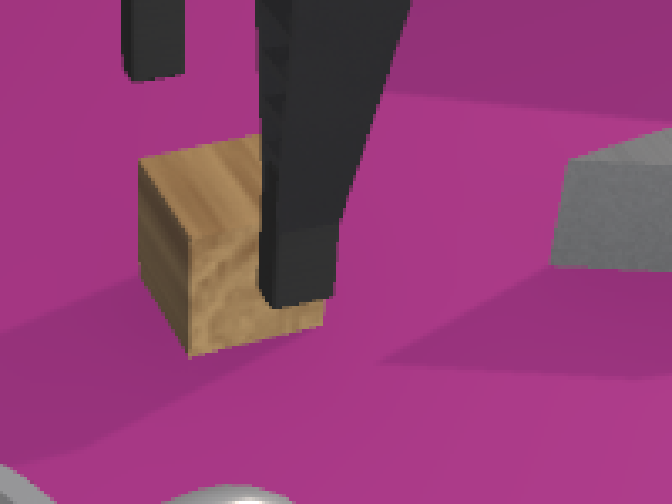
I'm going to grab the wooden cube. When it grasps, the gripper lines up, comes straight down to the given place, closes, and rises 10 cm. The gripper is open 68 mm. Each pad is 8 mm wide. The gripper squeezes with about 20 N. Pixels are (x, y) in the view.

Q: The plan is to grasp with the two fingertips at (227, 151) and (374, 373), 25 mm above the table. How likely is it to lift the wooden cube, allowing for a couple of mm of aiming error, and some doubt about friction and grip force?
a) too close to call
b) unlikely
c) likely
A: a
